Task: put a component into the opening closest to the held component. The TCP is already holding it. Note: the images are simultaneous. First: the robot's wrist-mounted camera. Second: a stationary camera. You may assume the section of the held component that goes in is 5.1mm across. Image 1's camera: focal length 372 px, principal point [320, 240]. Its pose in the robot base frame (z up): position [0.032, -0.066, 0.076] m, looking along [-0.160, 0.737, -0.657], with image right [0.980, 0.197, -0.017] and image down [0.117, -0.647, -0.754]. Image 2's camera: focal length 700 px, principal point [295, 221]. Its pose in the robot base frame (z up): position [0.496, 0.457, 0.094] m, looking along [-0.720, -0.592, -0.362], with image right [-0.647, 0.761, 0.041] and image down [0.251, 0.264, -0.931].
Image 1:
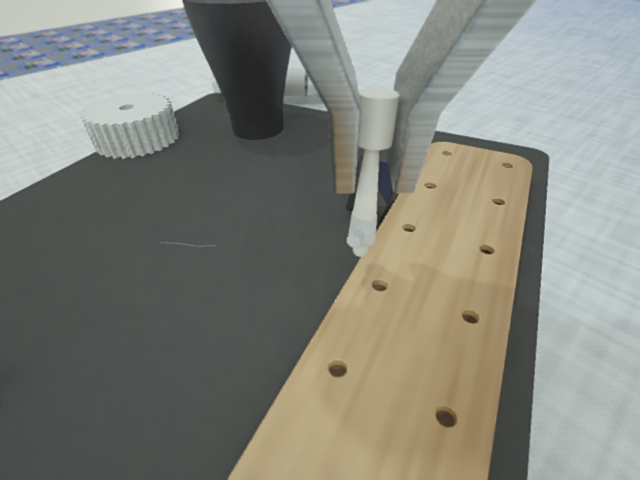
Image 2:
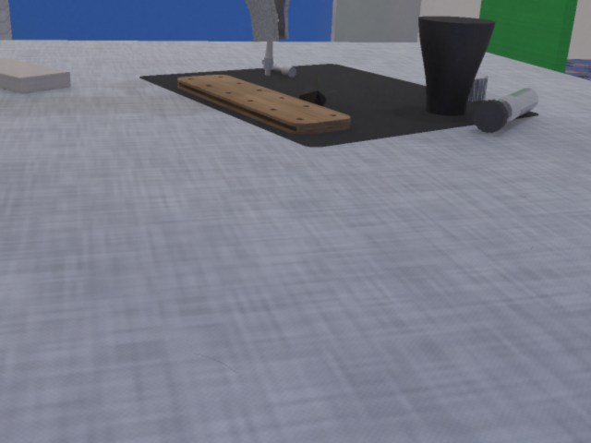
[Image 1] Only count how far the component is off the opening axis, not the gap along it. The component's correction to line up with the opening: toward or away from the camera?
Toward

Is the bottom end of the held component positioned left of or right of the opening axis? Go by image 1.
Left

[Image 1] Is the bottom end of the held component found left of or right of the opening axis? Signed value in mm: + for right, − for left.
-8.2

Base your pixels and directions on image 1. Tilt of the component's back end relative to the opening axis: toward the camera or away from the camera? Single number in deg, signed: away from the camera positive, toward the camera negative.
5.0

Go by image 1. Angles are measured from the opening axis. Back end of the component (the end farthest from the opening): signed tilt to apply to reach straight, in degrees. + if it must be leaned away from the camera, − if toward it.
-5.0°
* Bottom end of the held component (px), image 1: [359, 252]
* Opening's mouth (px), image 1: [379, 285]
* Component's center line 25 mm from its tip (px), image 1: [367, 188]
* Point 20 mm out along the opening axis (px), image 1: [385, 243]
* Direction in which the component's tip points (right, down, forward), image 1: [-0.03, 0.80, 0.59]
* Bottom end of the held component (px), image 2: [267, 75]
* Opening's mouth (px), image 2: [259, 90]
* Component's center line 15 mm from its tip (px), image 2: [268, 58]
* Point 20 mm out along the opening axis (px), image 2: [260, 67]
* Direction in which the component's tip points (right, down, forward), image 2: [-0.09, 0.90, 0.43]
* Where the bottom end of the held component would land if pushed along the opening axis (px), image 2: [267, 89]
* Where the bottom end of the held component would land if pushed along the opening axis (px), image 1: [358, 278]
